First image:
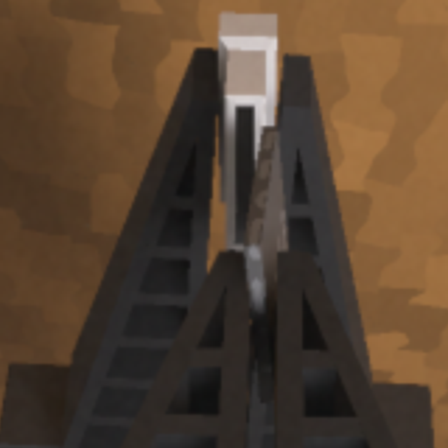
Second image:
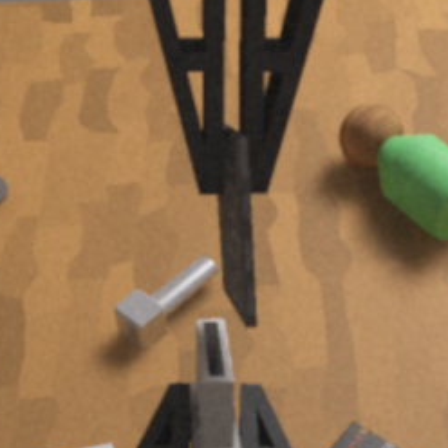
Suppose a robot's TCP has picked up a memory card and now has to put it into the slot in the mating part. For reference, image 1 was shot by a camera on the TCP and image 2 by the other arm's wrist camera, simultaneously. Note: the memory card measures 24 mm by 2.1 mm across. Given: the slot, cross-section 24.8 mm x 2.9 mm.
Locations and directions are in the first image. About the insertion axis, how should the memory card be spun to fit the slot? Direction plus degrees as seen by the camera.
CW 6°
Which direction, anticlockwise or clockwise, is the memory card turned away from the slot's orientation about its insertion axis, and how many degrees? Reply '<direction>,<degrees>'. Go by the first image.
anticlockwise,6
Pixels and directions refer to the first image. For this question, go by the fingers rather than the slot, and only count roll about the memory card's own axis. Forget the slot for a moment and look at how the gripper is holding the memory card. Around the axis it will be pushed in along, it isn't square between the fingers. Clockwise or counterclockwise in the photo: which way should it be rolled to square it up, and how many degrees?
clockwise, 6 degrees
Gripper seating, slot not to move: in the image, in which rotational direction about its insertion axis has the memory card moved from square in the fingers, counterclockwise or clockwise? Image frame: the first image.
Counterclockwise
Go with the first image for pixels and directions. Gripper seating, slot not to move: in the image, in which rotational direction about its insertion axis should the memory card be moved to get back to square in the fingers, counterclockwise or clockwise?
Clockwise
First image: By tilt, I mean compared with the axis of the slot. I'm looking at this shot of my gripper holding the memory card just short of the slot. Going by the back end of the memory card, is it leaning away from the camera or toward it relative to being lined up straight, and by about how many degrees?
Toward the camera, 4°
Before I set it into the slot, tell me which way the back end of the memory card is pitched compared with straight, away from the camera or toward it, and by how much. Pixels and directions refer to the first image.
Toward the camera by 4°
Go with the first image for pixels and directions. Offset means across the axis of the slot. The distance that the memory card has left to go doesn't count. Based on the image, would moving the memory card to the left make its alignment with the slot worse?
No
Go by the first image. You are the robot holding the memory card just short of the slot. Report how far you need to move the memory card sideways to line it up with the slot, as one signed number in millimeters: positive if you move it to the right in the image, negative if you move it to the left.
-5 mm
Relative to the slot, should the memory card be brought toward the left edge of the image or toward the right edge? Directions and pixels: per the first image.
It should be brought toward the left edge.
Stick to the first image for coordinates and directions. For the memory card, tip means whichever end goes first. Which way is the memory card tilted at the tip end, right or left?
Right
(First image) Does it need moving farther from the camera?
Yes.
